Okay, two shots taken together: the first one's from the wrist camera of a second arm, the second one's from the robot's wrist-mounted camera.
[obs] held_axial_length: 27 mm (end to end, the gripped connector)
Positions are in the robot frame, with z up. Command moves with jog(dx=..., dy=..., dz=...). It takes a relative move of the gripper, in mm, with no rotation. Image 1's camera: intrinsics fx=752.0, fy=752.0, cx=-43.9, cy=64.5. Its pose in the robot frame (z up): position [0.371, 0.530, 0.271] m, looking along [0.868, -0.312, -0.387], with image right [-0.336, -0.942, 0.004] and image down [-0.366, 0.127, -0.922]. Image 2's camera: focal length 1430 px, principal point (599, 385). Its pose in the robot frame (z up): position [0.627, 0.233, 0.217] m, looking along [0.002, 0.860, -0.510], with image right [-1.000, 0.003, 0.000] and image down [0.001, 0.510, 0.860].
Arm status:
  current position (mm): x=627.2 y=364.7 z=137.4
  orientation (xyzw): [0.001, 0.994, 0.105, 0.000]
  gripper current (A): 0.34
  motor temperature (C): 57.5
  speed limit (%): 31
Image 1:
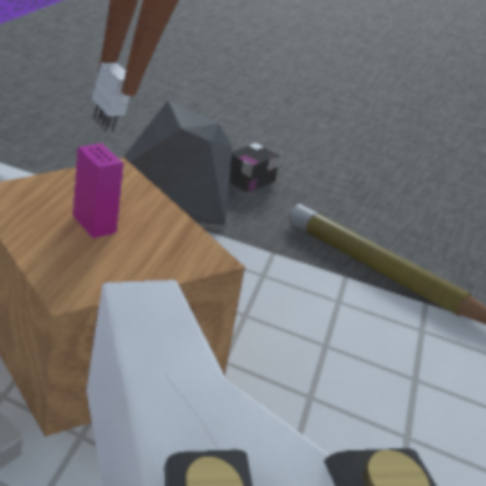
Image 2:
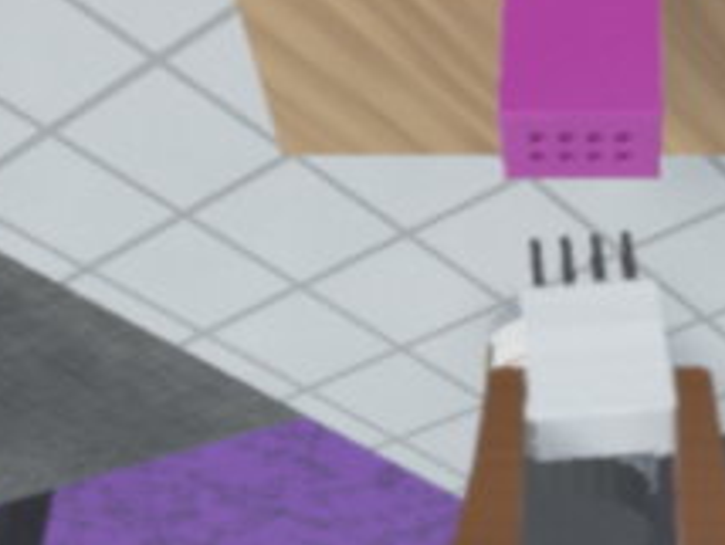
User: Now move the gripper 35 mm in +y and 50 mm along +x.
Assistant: jog(dx=50.0, dy=35.0, dz=0.0)
